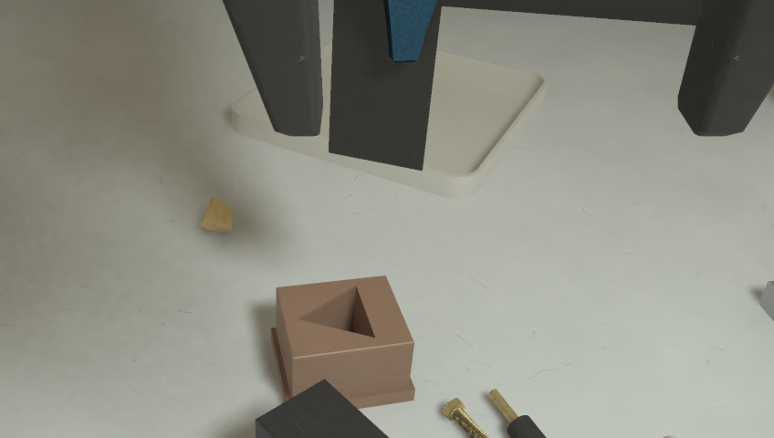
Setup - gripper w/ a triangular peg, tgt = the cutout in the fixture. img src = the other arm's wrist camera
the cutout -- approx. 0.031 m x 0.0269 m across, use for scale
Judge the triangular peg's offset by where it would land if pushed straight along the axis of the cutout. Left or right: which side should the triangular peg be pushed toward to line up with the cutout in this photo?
left

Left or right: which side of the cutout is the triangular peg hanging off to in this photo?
right

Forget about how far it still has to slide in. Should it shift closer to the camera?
No

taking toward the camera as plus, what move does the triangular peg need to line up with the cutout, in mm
-7 mm
